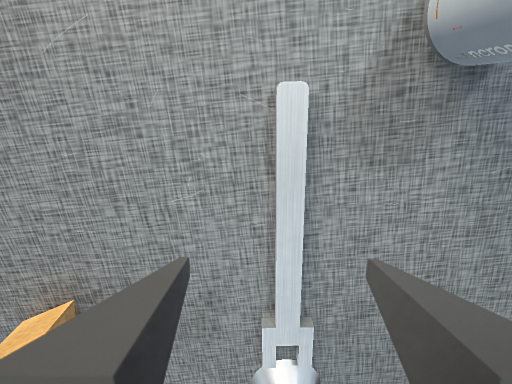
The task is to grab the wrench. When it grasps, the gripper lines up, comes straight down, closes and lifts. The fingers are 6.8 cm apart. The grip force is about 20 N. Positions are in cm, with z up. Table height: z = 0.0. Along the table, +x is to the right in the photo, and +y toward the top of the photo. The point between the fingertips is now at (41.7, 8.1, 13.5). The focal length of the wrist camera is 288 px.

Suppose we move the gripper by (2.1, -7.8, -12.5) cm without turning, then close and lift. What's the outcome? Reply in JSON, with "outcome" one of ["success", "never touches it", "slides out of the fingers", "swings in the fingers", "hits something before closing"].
{"outcome": "success"}

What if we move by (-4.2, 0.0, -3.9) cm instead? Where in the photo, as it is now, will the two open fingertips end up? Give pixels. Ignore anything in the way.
(124, 221) and (257, 222)

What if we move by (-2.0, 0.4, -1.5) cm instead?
(149, 237) and (307, 239)
